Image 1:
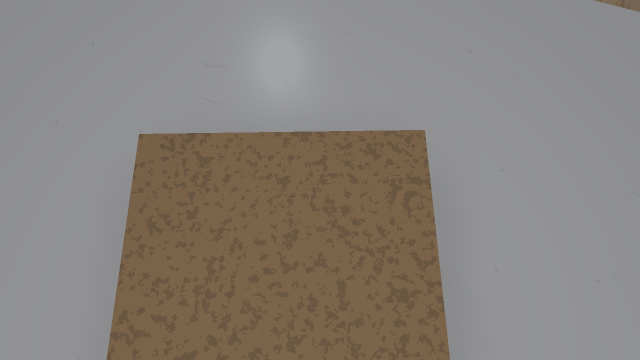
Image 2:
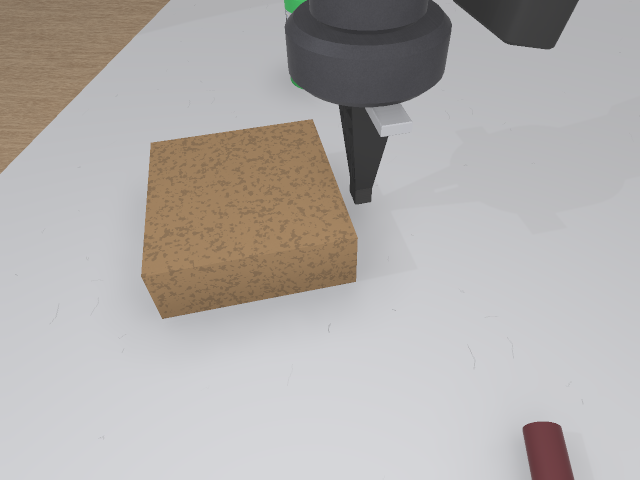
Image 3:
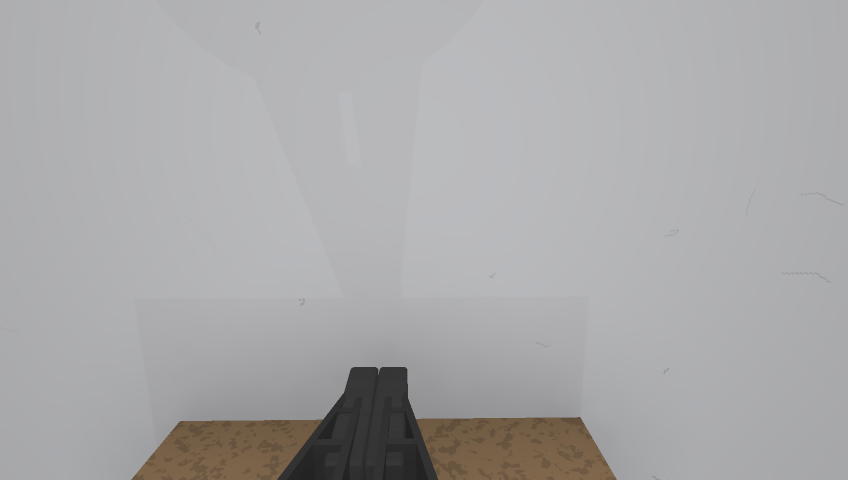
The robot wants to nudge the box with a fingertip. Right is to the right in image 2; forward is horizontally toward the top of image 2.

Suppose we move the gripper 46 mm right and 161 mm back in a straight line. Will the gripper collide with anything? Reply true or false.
false
